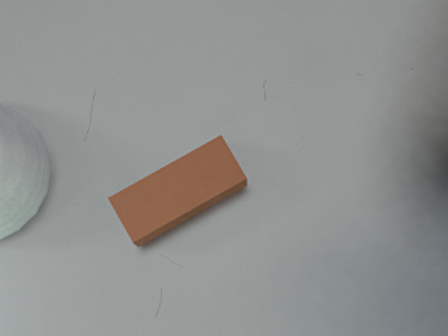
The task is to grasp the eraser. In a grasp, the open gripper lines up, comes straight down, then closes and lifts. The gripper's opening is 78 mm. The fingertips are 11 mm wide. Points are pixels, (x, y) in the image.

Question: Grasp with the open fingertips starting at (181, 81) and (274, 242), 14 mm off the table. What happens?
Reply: The fingers miss it, and close on air.
